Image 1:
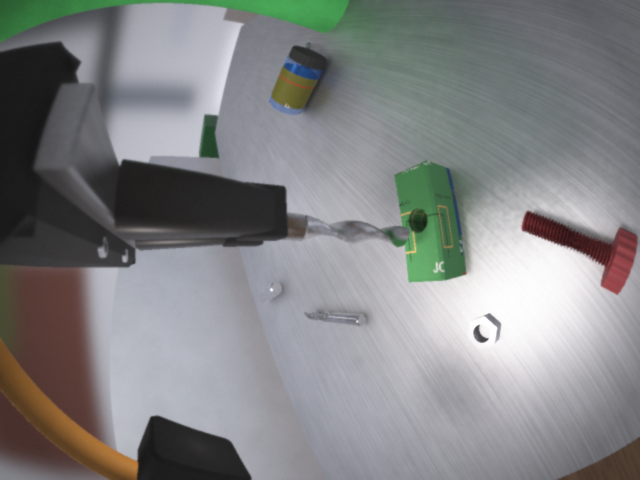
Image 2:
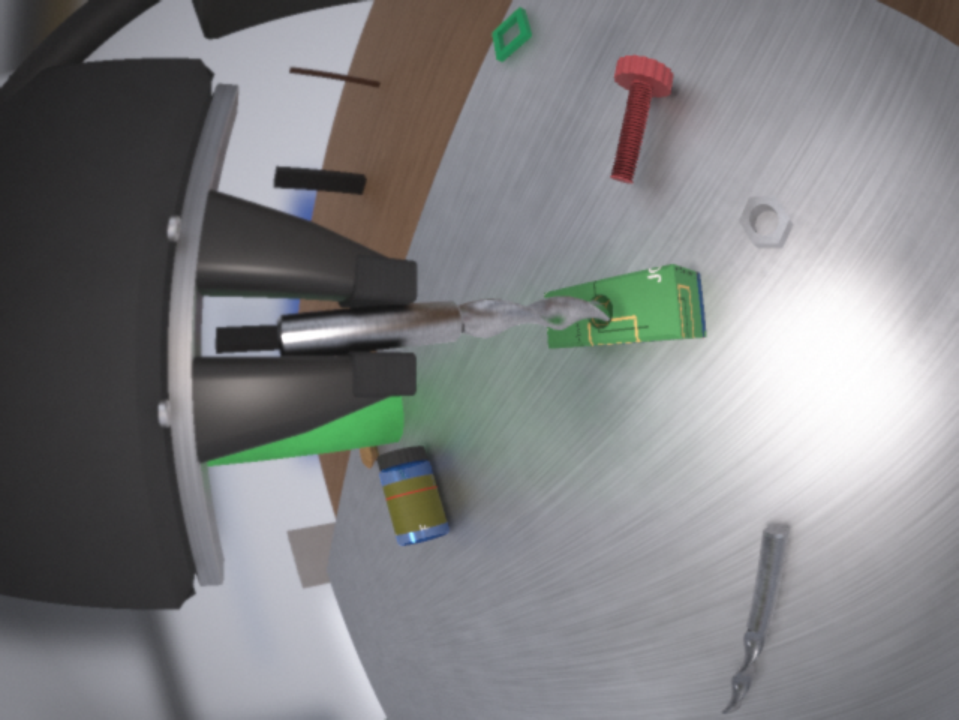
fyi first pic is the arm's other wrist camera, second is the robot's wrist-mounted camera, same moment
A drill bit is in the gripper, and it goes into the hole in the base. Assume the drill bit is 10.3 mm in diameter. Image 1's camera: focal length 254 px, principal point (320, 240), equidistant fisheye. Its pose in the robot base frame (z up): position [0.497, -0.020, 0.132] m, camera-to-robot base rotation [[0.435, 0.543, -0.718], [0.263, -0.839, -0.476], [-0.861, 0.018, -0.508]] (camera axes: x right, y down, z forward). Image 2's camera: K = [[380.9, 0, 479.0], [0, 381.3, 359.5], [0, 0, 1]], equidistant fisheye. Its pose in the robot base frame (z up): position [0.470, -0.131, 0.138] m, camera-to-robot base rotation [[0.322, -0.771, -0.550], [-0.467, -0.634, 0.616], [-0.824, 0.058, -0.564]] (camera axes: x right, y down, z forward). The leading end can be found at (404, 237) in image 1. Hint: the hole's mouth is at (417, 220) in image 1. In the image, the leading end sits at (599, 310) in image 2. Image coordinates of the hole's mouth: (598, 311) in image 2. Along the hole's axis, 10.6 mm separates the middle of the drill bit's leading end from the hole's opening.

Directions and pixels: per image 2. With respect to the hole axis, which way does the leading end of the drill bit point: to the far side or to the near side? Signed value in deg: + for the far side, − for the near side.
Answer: -5

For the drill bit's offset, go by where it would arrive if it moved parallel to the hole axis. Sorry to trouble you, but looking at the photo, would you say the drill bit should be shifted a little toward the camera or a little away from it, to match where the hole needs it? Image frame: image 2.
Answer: away

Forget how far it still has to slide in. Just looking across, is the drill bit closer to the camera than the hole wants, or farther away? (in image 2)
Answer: closer
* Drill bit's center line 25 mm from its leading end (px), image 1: (363, 233)
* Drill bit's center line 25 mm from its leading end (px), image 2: (542, 314)
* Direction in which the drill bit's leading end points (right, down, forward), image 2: [0.87, -0.12, 0.49]
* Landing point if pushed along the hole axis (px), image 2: (617, 311)
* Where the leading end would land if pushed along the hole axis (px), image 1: (417, 237)
